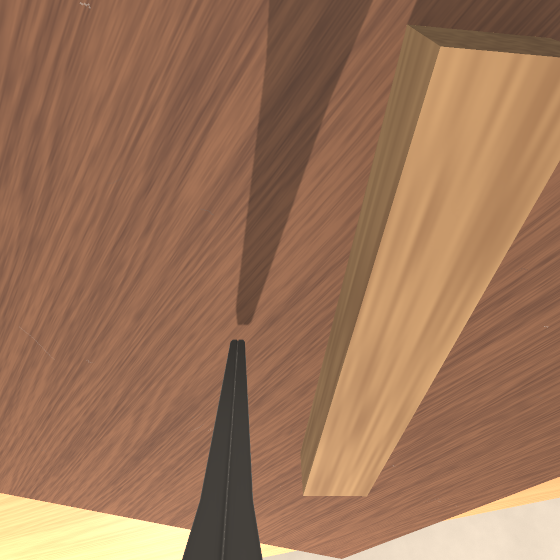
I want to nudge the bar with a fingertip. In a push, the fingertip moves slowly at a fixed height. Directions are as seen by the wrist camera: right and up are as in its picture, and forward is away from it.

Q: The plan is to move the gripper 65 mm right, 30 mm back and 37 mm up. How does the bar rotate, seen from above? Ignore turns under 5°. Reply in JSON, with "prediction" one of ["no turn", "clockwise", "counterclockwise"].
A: {"prediction": "clockwise"}
